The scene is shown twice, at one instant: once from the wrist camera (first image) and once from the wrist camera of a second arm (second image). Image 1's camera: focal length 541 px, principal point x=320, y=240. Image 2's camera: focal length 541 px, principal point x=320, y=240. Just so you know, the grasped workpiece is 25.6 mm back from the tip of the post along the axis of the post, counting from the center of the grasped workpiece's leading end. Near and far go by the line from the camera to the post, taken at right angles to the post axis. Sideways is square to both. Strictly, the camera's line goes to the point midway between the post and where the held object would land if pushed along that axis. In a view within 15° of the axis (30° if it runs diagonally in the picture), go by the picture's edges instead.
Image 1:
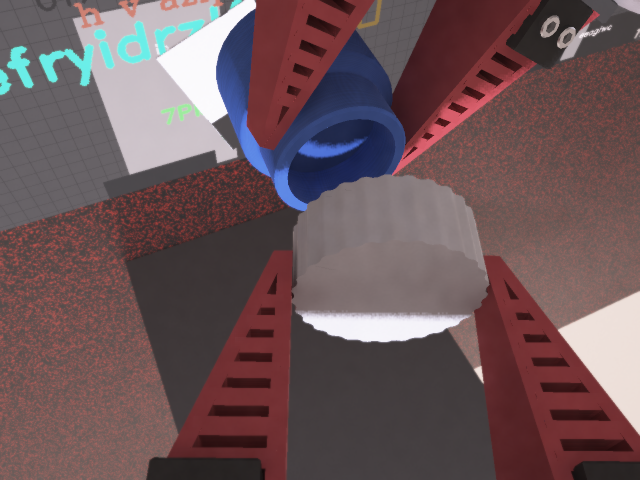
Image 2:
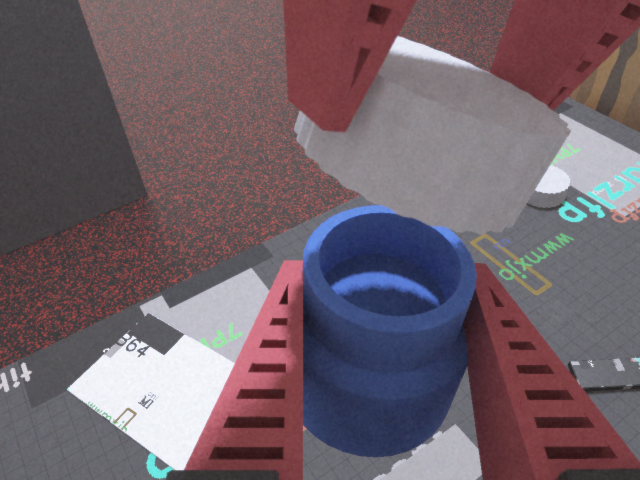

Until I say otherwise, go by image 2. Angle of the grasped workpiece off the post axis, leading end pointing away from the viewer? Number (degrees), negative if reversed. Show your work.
If it were straight, the grasped workpiece would be seen about 55° from end-on
It's seen about 70° from end-on
Its rear end leans 70 - 55 = 15° away from the viewer, so its leading end points toward the viewer
Answer: -15

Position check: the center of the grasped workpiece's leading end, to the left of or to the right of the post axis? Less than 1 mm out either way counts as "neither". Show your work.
Leading end at x=406, y=164, post at x=389, y=259
Gap along the axis ≈ 25.6 mm
Pushed straight on, it lands at x=388, y=260
Its miss has a component of 1.0 px to the left
Scale that way ≈ 4.64 px/mm
Offset = 1.0 / 4.64 = 0.2 mm
Answer: neither

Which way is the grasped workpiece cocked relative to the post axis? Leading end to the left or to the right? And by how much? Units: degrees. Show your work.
Leading end at x=406, y=164
10 mm back along its center line: x=429, y=114
If it were straight, that would be at x=415, y=116
The difference has a component of 13.5 px to the right
At about 5.83 px/mm, that's 13.5 / 5.83 = 2.3 mm
Its rear end leans asin(2.3 / 10) = 13° that way, so its leading end points to the left
Answer: left, 13 deg

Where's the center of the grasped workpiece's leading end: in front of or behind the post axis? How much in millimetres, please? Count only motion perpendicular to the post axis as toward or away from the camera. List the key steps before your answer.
Image 2: leading end at x=406, y=164, post at x=389, y=259
Image 1: leading end at x=382, y=237, post at x=342, y=165
Let g be the gap along the axis, d the offset away from image 2's camera, and s the offset to the right in image 2
s ≈ -0.2 mm
In image 2 it looks 17.9 mm out along the axis: 0.7 g + 0.71 d = 17.9
In image 1 it looks 0.3 mm across the axis (right is positive): -0.94 d - 0.35 s = 0.3
Solving: g = 25.8 mm, d = -0.2 mm
Answer: in front, 0.2 mm
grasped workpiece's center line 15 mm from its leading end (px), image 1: x=387, y=290
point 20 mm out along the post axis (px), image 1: x=372, y=220
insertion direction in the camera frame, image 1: [-0.35, -0.75, 0.56]
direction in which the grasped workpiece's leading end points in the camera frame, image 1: [0.00, -0.80, 0.60]
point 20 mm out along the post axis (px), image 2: x=403, y=187
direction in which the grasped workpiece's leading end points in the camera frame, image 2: [-0.32, 0.80, 0.51]
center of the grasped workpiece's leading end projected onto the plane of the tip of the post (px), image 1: x=343, y=165
